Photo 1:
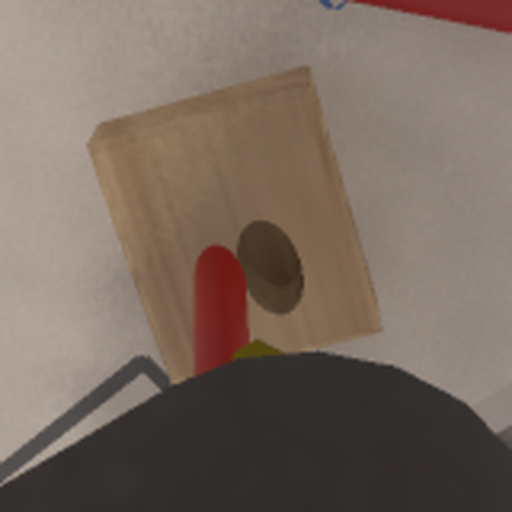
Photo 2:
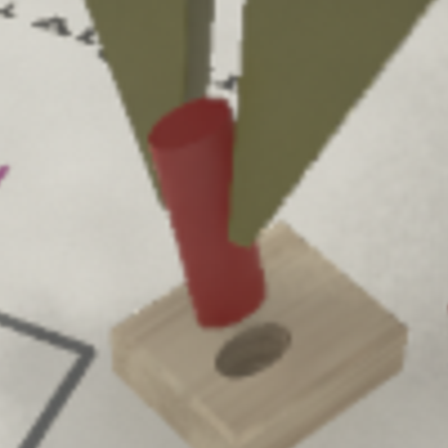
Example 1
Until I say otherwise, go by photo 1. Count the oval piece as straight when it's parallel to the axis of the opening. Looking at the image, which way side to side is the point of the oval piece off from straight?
Left
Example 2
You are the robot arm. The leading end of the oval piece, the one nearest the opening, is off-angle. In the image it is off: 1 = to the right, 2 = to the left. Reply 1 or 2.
2
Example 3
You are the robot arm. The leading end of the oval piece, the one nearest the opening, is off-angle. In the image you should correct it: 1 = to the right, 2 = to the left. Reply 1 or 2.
1
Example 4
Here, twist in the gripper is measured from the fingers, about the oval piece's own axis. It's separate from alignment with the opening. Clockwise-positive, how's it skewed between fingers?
+27.9°
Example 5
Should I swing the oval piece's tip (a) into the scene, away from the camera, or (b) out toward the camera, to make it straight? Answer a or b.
a
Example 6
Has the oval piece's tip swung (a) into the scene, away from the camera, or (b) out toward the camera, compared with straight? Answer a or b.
b
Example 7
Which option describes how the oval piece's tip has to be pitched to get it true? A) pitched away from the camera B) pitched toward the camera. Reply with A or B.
A
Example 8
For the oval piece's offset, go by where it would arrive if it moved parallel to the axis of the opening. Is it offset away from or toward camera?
Away
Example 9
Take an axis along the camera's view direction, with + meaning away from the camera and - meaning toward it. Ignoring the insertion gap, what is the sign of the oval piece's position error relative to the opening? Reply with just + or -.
+
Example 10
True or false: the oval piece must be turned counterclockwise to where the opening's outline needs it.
True
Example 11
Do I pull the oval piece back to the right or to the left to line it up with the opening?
right
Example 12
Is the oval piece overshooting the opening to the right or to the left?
left
